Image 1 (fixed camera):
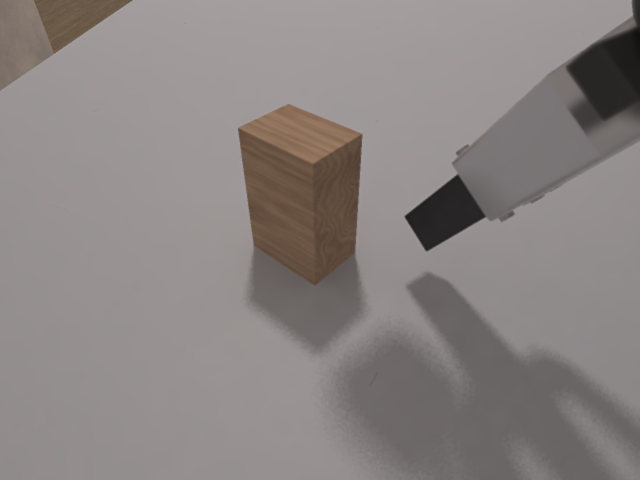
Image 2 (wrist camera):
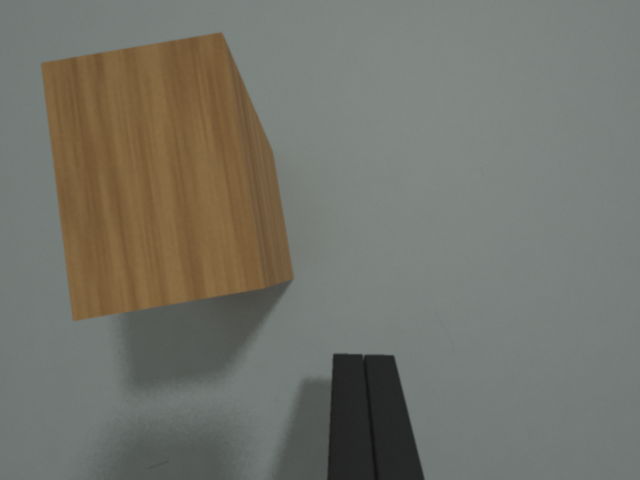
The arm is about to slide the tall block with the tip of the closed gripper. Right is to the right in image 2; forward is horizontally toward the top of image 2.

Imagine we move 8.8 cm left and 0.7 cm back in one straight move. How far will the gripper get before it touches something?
All the way
